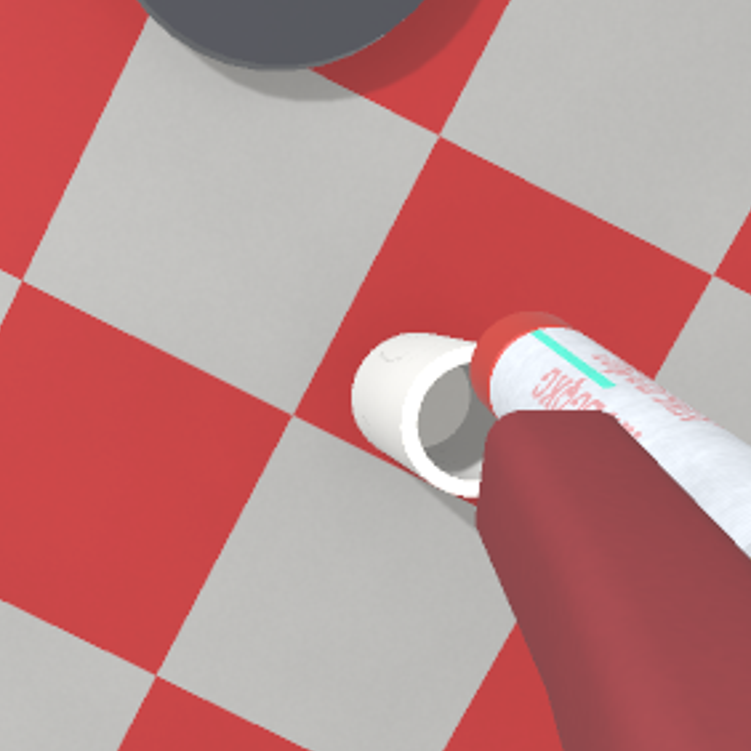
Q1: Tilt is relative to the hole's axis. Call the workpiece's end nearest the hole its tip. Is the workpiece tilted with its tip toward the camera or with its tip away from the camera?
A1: It's tilted 3° with its tip toward the camera.
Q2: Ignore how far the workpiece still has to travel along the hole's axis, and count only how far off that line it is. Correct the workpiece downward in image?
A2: Yes
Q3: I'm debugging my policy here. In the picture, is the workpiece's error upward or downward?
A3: Upward
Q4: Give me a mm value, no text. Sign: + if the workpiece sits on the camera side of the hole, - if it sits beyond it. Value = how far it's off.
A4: -2
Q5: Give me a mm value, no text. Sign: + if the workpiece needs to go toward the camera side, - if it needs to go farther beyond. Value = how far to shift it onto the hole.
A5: 2
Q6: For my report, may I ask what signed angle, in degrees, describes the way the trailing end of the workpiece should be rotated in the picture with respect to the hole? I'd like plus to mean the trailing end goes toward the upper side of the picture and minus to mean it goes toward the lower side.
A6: +9°
